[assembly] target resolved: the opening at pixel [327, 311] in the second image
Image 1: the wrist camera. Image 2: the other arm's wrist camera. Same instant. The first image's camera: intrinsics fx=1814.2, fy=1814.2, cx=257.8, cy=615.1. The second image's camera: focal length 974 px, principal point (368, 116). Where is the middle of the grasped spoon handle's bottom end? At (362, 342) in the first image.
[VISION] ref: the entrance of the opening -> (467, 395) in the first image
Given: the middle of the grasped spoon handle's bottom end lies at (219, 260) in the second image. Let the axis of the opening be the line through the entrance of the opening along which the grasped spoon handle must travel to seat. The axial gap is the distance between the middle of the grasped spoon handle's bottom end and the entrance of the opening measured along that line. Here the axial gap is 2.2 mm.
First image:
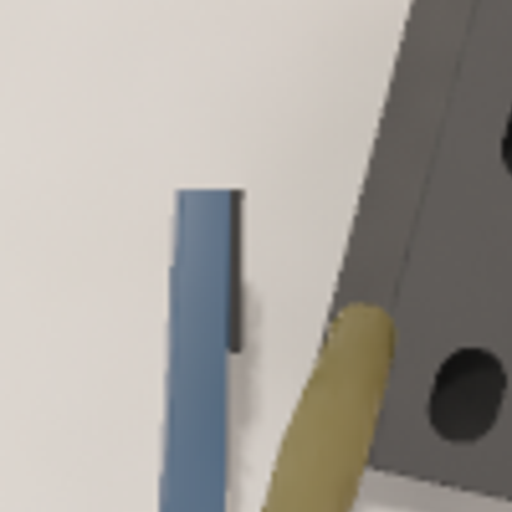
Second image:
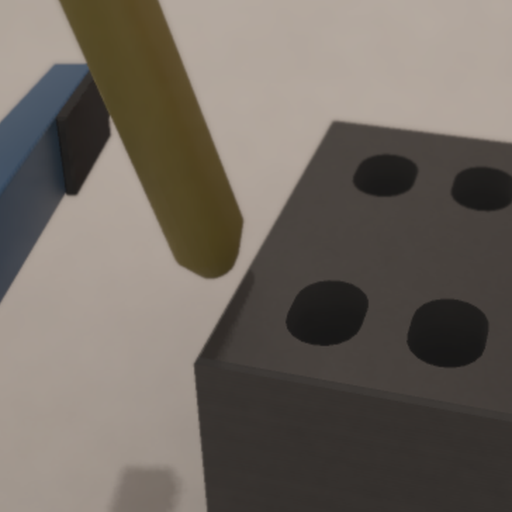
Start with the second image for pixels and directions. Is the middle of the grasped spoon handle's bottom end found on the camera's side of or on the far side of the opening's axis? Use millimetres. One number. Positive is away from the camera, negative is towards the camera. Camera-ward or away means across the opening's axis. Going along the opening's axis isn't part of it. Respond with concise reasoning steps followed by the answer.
The second image: leading end at (219, 260), opening at (327, 311)
The first image: leading end at (362, 342), opening at (467, 395)
Let g be the gap along the axis, d the offset away from the second image's camera, and s the offset to the right in the second image
s ≈ -13.4 mm
In the second image it looks 6.6 mm out along the axis: 0.77 g + 0.63 d + 0.04 s = 6.6
In the first image it looks -14.4 mm out along the axis: 0.29 g - 0.64 d + 0.71 s = -14.4
Solving: g = 2.2 mm, d = 8.6 mm
So: 8.6
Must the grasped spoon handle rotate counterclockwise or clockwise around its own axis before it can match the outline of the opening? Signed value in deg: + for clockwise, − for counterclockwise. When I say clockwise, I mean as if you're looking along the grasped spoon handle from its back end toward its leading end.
3
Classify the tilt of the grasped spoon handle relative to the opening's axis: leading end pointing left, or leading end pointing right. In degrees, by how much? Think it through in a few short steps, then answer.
Leading end at (219, 260)
30 mm back along its center line: (136, 63)
If it were straight, that would be at (204, 48)
The difference has a component of 67.4 px left
At about 8.9 px/mm, that's 67.4 / 8.9 = 7.6 mm
Its back end leans asin(7.6 / 30) = 15° that way, so its leading end points right
So: right, 15°
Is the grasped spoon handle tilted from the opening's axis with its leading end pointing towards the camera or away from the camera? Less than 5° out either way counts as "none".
none
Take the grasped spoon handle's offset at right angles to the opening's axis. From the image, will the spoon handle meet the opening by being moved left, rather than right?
No
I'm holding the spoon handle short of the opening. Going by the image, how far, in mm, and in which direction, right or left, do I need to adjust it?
13.4 mm, right
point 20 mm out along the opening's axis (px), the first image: (506, 425)
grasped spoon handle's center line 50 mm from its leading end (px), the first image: (325, 449)
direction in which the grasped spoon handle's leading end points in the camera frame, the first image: [0.13, -0.35, 0.93]
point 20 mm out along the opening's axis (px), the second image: (326, 174)
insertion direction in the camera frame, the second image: [-0.02, 0.88, 0.47]
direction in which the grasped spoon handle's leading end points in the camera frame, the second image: [0.23, 0.82, 0.52]
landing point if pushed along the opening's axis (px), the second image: (220, 274)
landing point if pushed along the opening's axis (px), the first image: (359, 339)
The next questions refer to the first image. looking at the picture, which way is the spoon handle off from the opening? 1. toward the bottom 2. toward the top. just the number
2
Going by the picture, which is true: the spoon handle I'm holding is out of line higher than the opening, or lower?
higher
